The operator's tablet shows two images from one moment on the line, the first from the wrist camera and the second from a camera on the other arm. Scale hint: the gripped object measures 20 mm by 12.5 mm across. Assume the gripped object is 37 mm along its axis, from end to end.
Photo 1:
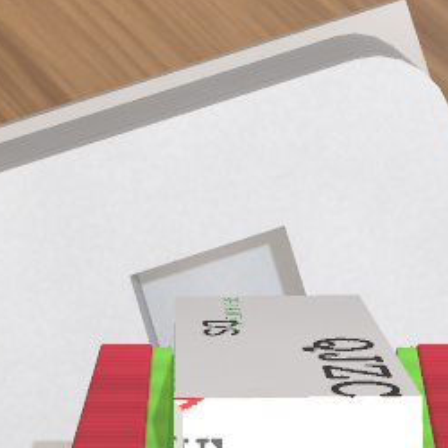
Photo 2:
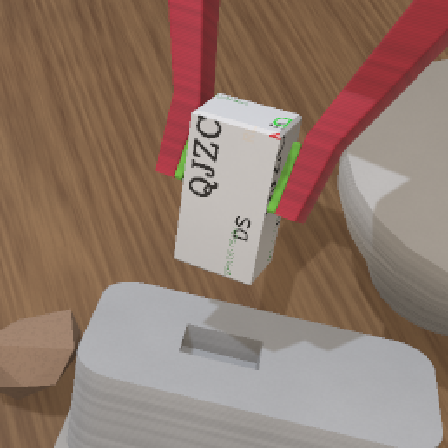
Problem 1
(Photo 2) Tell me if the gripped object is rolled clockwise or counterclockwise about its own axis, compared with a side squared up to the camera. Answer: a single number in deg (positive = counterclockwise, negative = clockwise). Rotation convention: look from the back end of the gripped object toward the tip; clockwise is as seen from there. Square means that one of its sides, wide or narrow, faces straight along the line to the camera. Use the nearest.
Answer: -20
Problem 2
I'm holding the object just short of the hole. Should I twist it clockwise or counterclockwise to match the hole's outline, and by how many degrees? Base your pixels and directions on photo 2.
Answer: Counterclockwise, 17 degrees.
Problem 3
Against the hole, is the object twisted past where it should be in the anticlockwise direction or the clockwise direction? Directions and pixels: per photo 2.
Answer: clockwise
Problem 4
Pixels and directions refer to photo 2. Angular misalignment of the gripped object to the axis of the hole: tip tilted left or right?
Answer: right
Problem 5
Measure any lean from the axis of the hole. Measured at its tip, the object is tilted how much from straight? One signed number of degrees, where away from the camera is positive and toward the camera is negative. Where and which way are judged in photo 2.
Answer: +3°
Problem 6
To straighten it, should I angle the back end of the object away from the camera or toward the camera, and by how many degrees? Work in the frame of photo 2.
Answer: Away from the camera, 3 degrees
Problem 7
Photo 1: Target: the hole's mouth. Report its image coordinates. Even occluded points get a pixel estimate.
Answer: [222, 301]
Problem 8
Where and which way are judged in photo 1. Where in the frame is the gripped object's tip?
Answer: [266, 354]
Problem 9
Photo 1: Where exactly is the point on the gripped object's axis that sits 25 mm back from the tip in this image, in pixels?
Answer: [287, 433]
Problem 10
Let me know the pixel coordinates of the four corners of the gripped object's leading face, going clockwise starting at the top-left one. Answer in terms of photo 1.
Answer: [181, 302], [351, 300], [352, 407], [180, 410]
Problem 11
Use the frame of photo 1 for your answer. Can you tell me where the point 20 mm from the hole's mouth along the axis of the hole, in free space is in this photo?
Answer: [221, 356]
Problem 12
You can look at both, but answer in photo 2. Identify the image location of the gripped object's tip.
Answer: [222, 262]
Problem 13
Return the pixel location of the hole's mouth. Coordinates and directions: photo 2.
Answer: [222, 346]
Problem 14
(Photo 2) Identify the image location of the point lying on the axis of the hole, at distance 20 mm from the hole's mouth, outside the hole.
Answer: [239, 281]
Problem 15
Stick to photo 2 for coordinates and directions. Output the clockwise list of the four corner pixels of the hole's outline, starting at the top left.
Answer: [187, 323], [263, 341], [258, 370], [179, 351]
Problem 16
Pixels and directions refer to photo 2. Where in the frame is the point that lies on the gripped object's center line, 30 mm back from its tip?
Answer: [242, 143]
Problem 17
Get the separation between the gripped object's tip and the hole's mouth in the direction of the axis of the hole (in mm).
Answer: 24.0 mm
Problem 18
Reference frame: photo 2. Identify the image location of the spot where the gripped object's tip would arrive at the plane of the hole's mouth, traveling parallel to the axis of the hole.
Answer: [202, 341]
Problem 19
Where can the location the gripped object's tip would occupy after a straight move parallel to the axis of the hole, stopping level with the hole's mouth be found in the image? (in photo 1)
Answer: [261, 288]
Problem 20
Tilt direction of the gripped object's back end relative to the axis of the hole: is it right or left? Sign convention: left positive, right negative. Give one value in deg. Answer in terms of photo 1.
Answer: -3
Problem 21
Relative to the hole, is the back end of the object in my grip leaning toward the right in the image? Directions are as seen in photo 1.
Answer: Yes
